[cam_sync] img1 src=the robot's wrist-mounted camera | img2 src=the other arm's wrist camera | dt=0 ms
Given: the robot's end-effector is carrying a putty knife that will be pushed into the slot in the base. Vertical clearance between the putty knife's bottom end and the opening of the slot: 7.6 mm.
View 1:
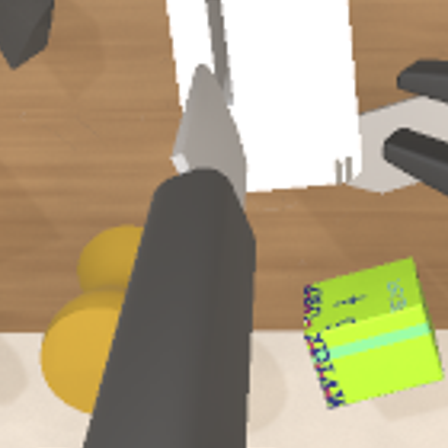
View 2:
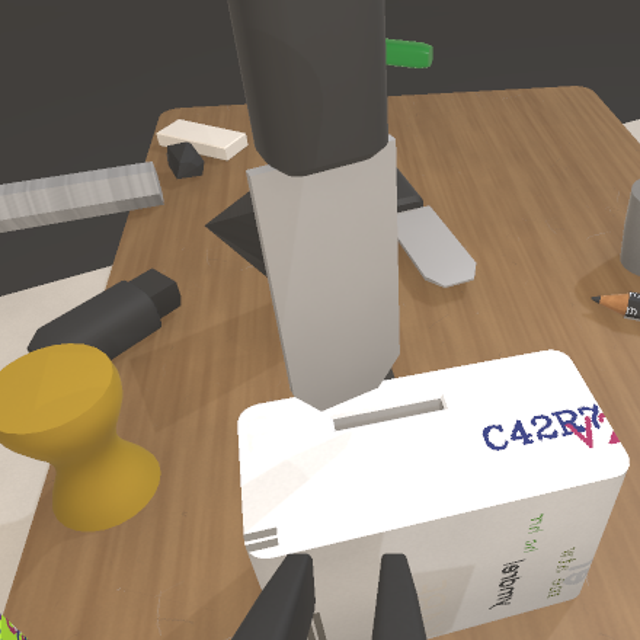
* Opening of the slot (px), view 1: [219, 53]
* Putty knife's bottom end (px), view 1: [224, 102]
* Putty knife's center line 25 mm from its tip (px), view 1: [216, 148]
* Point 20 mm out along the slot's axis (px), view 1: [211, 84]
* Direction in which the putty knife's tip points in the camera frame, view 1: [-0.03, -0.30, 0.95]
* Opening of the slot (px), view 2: [389, 412]
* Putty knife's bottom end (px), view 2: [349, 397]
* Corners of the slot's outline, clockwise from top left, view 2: [332, 417], [440, 396], [444, 407], [335, 429]
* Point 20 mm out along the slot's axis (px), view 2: [385, 345]
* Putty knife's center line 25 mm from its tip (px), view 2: [339, 306]
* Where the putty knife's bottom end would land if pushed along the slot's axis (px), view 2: [352, 421]
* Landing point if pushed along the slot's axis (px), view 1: [226, 90]
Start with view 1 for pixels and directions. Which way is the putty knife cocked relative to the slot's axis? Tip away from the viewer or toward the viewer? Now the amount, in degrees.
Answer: 0.6° away
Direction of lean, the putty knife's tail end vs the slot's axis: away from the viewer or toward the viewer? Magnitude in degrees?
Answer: 0.6° toward
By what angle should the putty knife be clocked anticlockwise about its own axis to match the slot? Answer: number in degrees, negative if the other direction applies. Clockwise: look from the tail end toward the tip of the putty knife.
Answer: -15.6
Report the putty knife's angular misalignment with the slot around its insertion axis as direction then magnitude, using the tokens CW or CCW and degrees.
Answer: CCW 15.6
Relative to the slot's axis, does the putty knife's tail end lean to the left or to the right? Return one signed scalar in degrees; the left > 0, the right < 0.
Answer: -1.0
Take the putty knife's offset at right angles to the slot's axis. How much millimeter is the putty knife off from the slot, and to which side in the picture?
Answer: 3 mm to the right
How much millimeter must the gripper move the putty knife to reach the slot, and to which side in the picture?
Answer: 3 mm to the left
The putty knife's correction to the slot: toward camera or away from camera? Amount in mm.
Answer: Toward camera, 7 mm.
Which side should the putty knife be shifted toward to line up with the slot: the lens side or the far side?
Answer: the lens side
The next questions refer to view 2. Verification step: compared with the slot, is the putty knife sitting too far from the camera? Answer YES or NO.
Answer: NO
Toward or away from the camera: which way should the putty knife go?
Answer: Away from the camera
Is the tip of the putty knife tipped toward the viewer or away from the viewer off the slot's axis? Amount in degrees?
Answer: 1.1° away
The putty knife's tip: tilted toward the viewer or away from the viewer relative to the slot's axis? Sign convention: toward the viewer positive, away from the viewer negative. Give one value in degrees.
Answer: -1.1
